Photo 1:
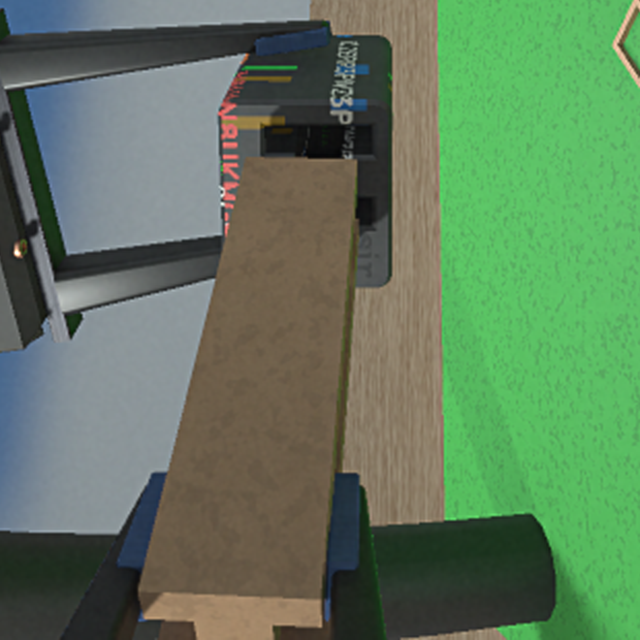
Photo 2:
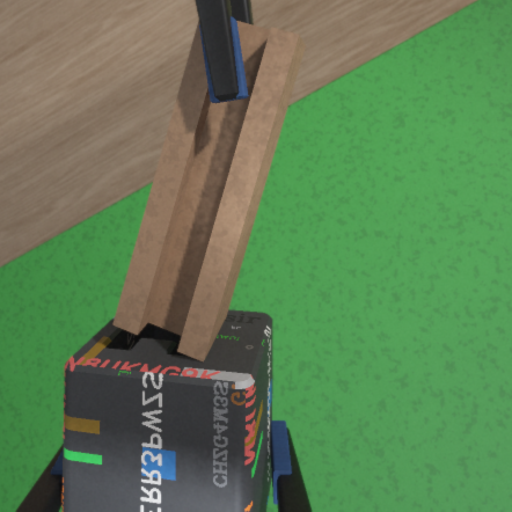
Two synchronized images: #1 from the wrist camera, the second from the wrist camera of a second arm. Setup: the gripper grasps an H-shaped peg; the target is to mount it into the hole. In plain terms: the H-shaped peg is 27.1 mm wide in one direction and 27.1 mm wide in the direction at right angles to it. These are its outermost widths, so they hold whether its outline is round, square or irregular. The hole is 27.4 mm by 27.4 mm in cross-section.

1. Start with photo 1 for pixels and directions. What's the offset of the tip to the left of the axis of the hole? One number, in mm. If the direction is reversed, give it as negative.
2.8
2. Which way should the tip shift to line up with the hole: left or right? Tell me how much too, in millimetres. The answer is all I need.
2.8 mm right
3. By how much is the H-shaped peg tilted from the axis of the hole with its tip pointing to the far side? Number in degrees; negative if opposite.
-16.3
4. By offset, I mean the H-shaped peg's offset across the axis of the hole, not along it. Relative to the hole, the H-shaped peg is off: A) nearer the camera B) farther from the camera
B
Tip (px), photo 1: (303, 200)
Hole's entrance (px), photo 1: (318, 177)
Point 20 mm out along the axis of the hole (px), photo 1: (311, 219)
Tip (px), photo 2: (173, 320)
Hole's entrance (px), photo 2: (165, 328)
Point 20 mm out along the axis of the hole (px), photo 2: (166, 263)
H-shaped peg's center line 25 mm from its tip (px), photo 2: (196, 241)
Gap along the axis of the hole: 4.3 mm
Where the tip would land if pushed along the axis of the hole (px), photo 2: (173, 335)
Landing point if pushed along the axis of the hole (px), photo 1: (305, 191)
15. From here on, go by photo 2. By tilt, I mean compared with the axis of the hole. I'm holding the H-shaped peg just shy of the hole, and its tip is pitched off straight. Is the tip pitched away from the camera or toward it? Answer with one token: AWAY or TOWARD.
AWAY
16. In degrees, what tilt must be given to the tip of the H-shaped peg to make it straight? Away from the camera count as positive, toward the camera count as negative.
-6.9°
